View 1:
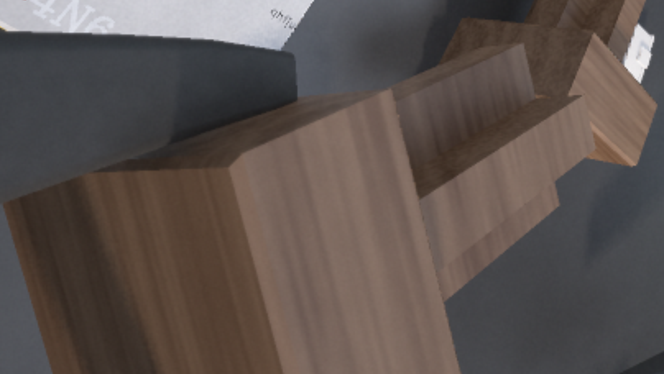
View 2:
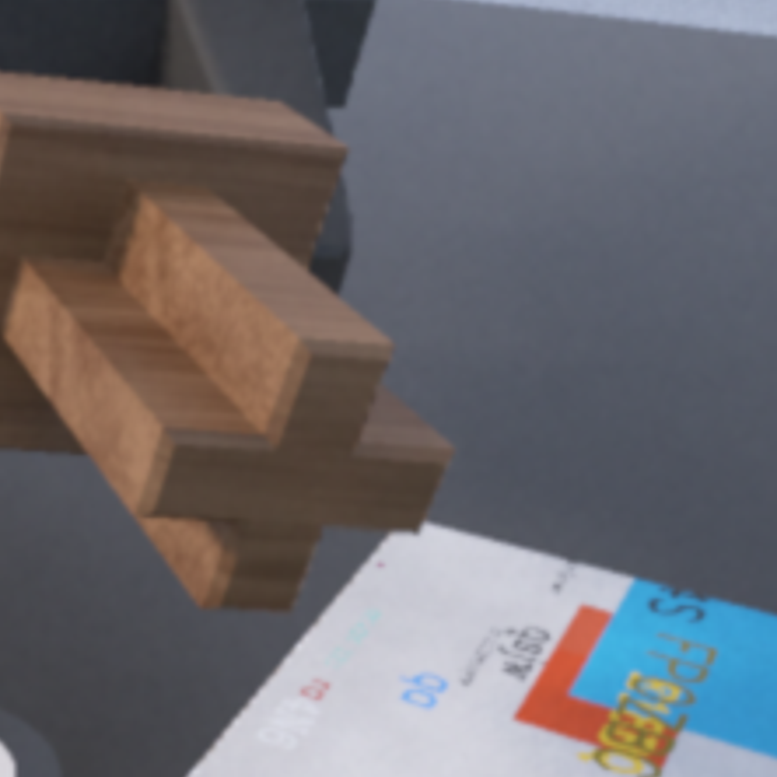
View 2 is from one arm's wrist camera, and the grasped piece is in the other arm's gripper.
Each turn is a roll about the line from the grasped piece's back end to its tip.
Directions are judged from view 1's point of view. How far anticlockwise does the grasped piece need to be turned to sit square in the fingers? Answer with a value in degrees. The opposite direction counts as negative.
-7
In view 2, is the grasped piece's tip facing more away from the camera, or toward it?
toward
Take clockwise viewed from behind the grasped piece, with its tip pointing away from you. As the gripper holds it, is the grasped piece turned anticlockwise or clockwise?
anticlockwise
